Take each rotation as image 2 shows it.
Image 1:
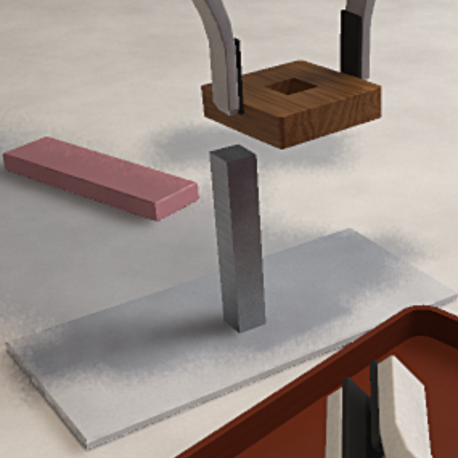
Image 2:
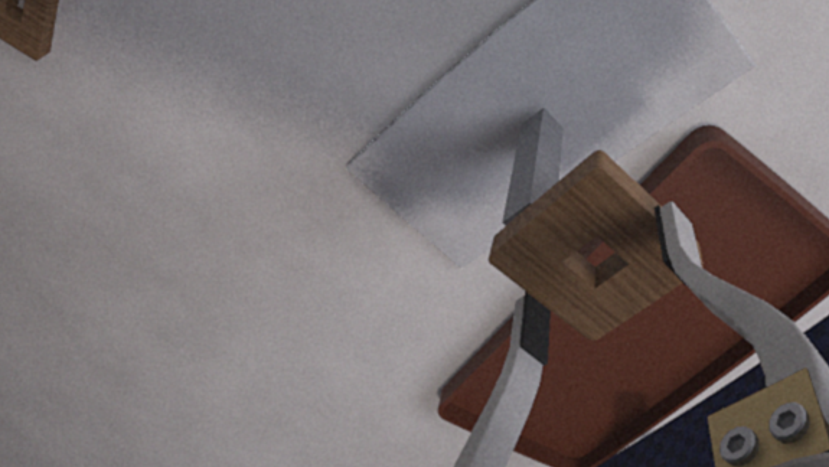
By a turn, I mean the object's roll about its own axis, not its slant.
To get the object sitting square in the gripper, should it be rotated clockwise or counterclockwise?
Clockwise
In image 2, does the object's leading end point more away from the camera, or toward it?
Away
